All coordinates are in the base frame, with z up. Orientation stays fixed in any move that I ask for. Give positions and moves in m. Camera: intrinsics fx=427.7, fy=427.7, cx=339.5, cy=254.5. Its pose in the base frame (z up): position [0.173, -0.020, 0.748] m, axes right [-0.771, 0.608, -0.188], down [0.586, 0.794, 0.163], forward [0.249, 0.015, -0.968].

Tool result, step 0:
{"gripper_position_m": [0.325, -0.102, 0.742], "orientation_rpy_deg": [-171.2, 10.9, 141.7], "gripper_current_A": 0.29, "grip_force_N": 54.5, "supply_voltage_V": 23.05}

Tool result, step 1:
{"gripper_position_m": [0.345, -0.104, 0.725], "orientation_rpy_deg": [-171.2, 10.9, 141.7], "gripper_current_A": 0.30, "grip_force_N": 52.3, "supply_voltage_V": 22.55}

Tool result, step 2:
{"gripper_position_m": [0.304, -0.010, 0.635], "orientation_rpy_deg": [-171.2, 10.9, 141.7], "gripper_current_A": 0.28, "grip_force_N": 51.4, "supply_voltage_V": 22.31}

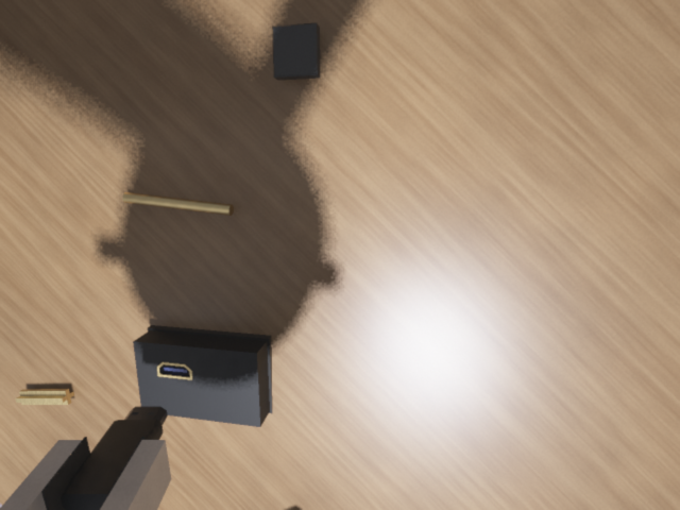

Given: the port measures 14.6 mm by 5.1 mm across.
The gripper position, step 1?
[0.345, -0.104, 0.725]
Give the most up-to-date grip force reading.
51.4 N
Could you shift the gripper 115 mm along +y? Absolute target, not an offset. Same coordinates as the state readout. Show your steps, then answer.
Now at [0.304, -0.010, 0.635]
Move by [0.000, 0.115, 0.000]
x: 0.304 + 0.000 = 0.304
y: -0.010 + 0.115 = 0.105
z: 0.635 + 0.000 = 0.635
Answer: [0.304, 0.105, 0.635]
